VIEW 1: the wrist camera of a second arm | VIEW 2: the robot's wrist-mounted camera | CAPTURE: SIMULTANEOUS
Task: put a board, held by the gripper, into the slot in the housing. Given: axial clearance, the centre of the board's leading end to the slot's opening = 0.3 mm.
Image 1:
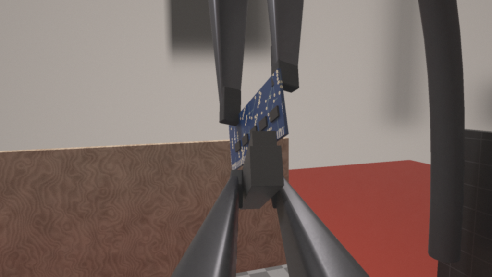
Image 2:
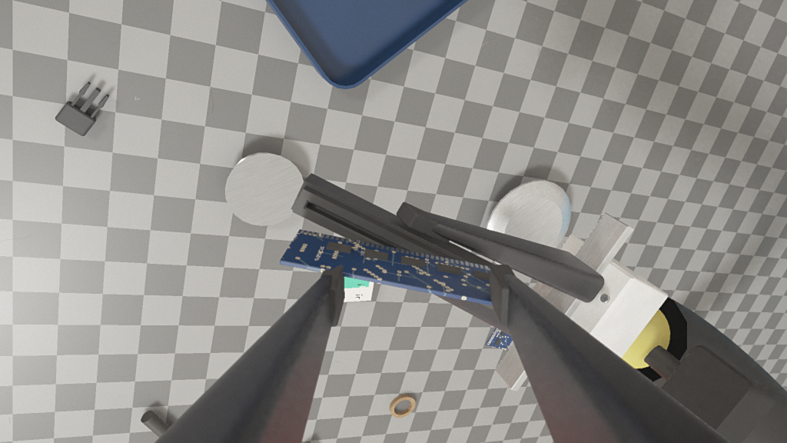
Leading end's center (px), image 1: [254, 156]
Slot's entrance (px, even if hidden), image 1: [254, 157]
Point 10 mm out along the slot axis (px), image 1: [253, 140]
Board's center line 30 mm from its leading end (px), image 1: [250, 107]
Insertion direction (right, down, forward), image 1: [0.04, 0.95, -0.30]
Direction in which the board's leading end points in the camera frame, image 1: [0.08, 0.95, -0.29]
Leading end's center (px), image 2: [400, 250]
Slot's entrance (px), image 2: [400, 250]
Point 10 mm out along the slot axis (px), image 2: [400, 259]
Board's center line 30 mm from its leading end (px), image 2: [398, 281]
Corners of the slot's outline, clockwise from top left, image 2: [310, 203], [489, 291], [486, 296], [308, 208]
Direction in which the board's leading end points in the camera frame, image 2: [0.03, -0.30, 0.95]
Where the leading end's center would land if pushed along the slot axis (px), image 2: [400, 250]
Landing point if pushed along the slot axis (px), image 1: [254, 157]

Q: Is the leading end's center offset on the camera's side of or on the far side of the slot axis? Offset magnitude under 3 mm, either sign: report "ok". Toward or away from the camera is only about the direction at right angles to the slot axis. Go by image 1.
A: ok

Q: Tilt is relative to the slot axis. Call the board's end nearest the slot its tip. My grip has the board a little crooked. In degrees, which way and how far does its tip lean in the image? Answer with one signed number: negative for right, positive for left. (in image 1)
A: -2°

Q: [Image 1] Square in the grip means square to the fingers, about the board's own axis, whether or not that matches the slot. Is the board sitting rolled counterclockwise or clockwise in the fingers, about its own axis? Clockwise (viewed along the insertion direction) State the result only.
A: Clockwise

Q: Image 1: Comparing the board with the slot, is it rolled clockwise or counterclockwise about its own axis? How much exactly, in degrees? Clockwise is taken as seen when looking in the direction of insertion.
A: Counterclockwise, 16°
